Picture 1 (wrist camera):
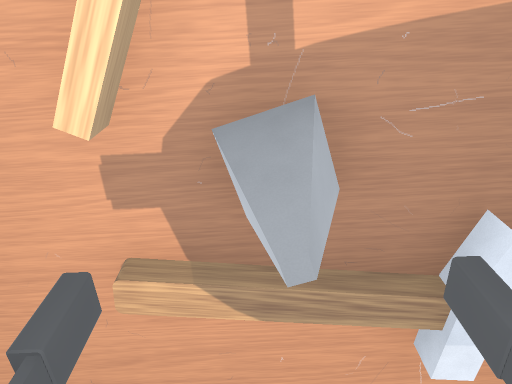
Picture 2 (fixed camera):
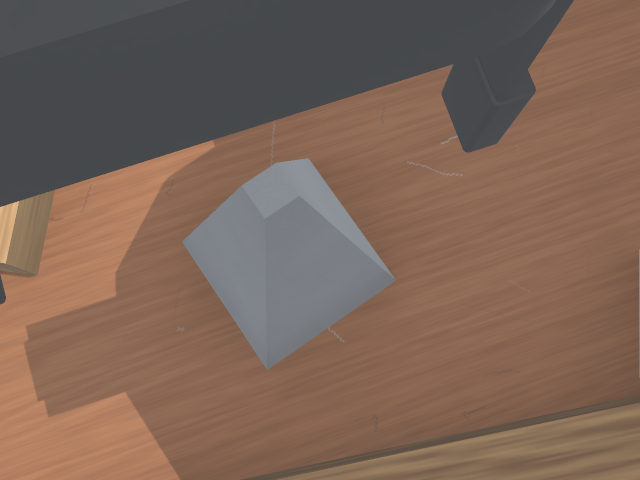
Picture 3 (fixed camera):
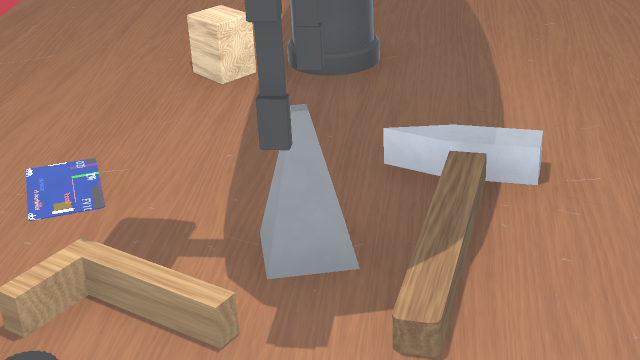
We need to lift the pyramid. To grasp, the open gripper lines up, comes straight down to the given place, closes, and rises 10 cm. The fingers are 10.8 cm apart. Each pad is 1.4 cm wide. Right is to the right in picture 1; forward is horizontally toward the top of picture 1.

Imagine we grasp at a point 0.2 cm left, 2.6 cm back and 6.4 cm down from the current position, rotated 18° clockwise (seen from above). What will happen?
It slips out as the fingers close.
